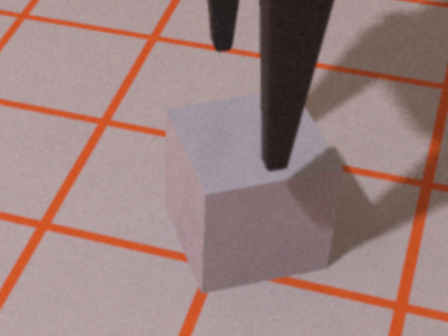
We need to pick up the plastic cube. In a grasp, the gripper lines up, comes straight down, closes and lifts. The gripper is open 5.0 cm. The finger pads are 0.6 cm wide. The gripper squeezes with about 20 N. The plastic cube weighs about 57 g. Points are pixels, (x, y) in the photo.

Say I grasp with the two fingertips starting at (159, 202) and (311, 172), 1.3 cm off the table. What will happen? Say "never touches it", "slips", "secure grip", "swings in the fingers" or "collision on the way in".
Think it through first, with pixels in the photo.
Way in: clear.
The fingers overlap it by 2.7 cm from their tips.
Width at the pads: 3.9 cm
Once gripped, the pads press on it head-on.
Weight: about 57 g
Center of mass: (247, 189), 1.0 cm horizontally from the middle of where it's gripped
The pads can hold that.
Answer: secure grip
